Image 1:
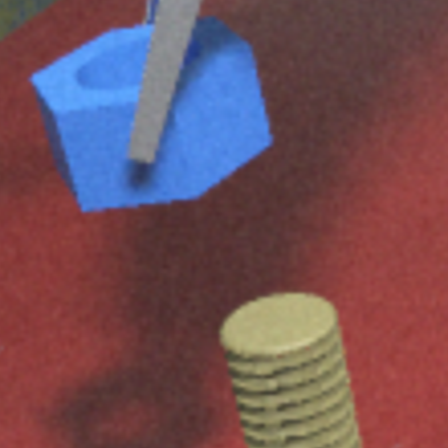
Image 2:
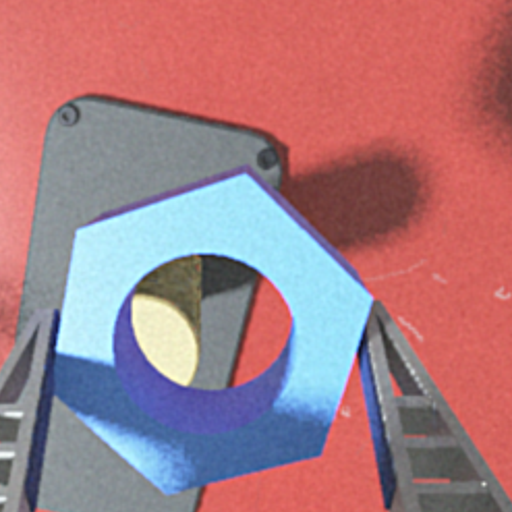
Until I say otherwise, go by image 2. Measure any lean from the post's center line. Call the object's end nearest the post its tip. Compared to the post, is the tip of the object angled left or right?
Right.
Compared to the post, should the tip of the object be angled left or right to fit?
Left.
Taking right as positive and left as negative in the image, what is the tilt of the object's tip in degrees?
4°
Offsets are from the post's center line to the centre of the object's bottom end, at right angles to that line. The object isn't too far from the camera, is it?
No, it isn't.
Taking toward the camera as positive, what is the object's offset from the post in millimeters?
18.2 mm
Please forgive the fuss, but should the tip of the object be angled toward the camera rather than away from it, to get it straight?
Yes
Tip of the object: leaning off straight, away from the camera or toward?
Away
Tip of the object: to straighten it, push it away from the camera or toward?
Toward
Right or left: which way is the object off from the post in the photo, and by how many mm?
Right, 11.3 mm
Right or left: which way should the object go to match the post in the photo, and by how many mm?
Left, 11.3 mm
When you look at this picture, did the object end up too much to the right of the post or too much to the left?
right
